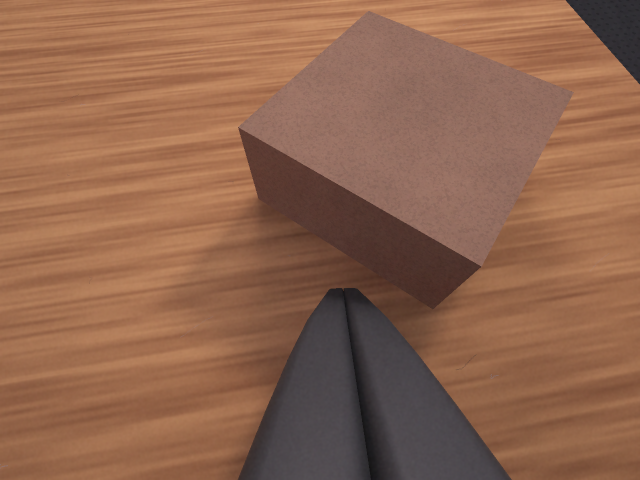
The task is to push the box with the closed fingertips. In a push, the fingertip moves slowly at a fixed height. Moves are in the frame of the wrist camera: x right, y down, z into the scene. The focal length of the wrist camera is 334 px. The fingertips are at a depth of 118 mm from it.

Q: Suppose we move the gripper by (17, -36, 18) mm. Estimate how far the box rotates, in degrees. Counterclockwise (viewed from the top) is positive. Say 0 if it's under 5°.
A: 0

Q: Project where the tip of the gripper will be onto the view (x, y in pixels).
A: (381, 201)

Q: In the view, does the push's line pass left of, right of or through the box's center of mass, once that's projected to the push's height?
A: Through it

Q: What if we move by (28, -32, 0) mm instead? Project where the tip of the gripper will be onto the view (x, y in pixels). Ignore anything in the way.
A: (421, 207)
